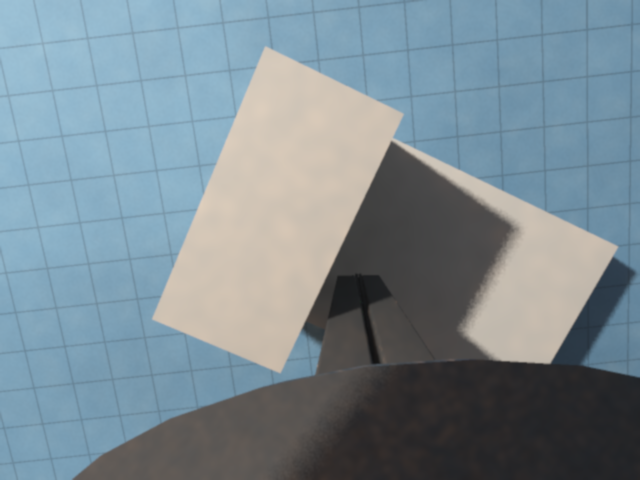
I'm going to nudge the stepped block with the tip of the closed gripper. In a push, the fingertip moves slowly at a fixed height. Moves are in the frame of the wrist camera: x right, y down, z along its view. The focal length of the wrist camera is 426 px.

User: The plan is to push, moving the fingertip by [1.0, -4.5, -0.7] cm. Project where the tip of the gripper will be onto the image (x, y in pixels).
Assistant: [408, 86]

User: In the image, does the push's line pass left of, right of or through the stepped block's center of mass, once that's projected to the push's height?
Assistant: Through it

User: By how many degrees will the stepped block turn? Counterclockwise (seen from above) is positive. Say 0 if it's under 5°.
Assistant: 0

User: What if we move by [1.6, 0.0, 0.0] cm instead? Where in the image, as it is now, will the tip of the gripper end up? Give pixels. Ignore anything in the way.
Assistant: [423, 286]

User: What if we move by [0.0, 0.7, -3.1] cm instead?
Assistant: [373, 350]

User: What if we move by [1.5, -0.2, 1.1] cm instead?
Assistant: [410, 275]

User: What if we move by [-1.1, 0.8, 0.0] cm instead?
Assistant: [309, 319]
